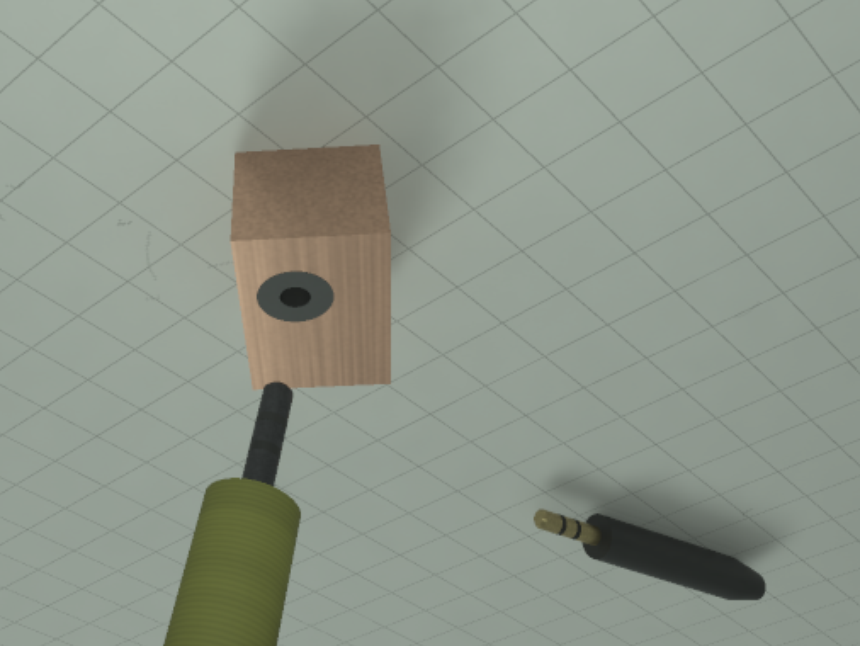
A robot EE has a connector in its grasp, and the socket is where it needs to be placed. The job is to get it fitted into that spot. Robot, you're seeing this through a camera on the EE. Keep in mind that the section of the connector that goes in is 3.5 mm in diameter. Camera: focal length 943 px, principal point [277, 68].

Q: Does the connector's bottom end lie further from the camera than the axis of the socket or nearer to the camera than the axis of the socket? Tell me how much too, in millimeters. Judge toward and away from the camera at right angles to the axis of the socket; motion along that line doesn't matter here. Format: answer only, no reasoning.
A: 0.6 mm nearer
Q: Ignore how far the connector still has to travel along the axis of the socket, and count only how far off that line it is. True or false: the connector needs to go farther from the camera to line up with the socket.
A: True
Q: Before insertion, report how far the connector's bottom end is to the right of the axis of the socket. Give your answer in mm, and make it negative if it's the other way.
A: -2.0
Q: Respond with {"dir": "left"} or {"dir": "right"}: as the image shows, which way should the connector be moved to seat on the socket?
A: {"dir": "right"}
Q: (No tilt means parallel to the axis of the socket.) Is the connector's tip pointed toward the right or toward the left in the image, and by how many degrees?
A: Toward the right, 12°
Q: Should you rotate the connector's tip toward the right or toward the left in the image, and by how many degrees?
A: Toward the left, 12°
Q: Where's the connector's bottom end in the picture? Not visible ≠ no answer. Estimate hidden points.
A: [279, 387]
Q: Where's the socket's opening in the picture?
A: [295, 297]
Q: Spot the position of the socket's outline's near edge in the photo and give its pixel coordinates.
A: [295, 286]
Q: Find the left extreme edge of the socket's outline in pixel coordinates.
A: [279, 297]
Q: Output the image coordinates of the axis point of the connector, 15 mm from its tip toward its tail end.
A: [250, 514]
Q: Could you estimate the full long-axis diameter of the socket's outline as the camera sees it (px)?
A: 31
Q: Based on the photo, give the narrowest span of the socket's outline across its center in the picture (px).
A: 20
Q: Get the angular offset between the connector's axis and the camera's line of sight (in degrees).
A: 58
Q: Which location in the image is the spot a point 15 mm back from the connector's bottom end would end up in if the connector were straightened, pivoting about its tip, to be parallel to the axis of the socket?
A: [279, 516]
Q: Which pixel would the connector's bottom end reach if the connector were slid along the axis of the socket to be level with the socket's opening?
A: [279, 294]
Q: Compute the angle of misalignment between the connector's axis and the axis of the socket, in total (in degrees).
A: 12
